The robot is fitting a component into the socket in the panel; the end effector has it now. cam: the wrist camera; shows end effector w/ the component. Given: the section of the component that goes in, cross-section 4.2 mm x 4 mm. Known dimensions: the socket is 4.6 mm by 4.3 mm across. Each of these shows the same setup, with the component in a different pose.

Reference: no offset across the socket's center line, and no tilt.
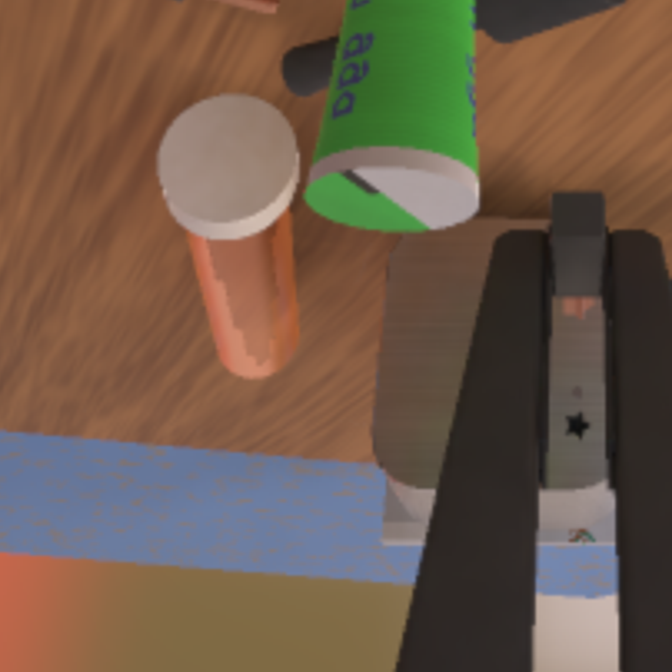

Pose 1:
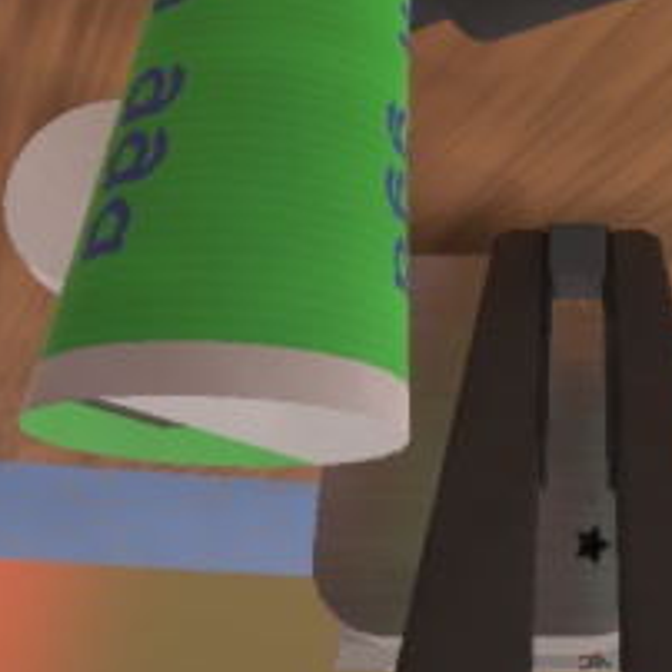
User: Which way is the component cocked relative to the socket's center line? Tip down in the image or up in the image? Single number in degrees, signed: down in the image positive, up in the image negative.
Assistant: -7.5

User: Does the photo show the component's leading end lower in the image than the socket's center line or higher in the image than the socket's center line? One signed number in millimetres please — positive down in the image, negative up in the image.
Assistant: -28.7

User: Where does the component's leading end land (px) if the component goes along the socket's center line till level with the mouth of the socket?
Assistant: (577, 317)

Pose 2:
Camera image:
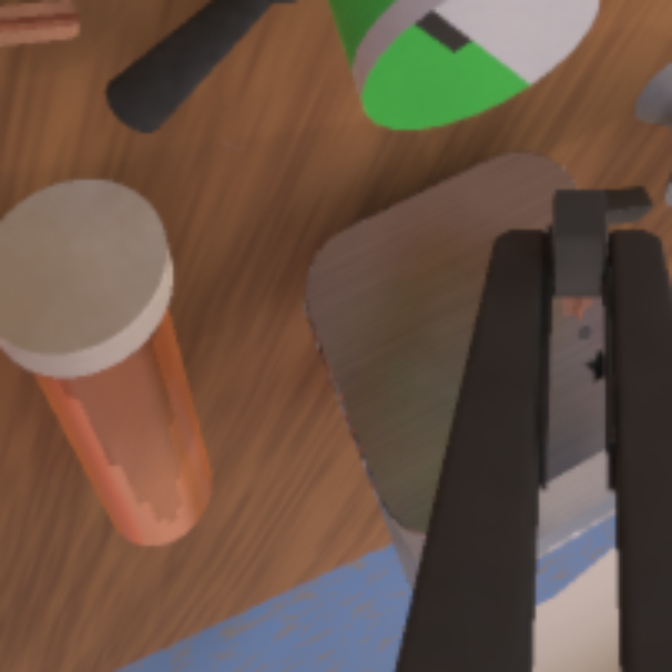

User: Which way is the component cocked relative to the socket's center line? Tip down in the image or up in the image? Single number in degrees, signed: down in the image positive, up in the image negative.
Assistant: 0.3

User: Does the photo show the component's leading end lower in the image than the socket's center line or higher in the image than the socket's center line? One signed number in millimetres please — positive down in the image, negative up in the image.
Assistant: -0.6

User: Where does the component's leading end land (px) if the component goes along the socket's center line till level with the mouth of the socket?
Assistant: (574, 362)

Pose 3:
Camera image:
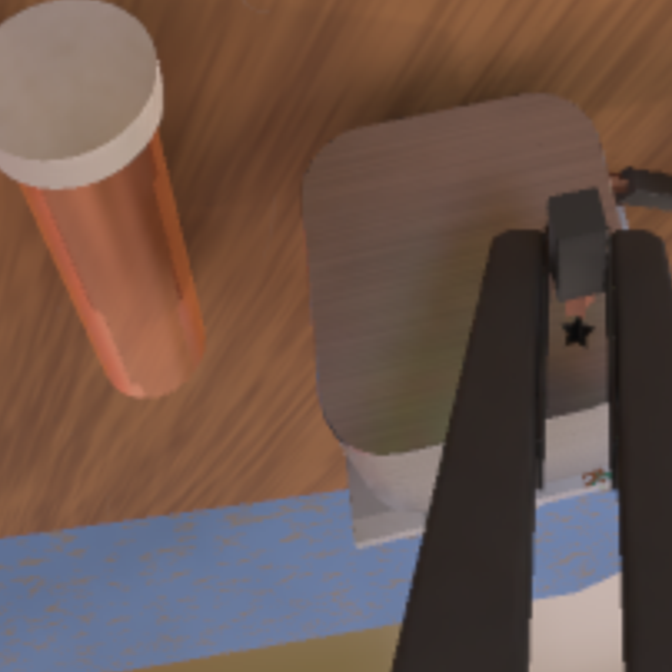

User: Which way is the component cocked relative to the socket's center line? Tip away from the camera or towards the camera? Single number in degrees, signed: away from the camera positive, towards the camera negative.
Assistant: 0.3

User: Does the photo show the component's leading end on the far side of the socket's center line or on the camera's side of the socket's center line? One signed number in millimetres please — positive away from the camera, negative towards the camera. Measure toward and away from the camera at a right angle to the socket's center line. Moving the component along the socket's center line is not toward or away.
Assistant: 0.0

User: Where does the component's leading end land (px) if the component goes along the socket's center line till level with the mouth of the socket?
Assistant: (577, 332)

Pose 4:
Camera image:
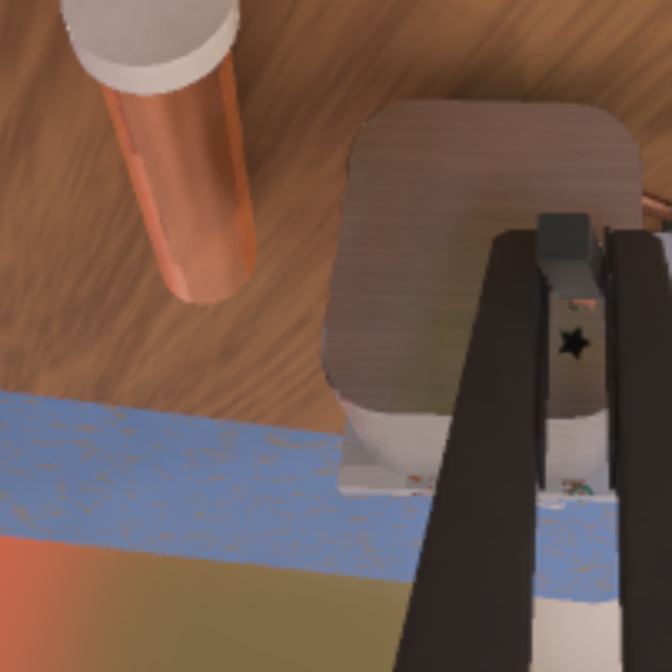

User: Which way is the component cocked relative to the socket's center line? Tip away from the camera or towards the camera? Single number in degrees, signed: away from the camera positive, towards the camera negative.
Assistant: 7.2

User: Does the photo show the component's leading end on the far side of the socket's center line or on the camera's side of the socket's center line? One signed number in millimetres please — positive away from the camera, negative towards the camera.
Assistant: 1.4

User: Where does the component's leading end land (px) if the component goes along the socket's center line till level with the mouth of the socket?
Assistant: (587, 332)

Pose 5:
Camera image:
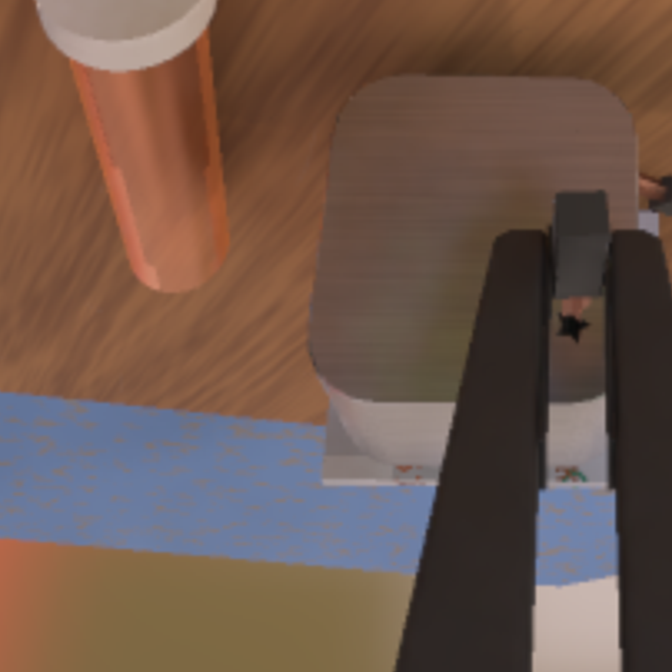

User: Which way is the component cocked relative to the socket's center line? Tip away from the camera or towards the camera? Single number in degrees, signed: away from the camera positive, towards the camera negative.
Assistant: 0.0

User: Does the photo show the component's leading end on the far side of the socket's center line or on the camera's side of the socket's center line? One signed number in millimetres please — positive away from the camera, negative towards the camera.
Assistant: 0.0

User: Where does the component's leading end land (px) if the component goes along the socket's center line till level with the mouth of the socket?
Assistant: (572, 324)
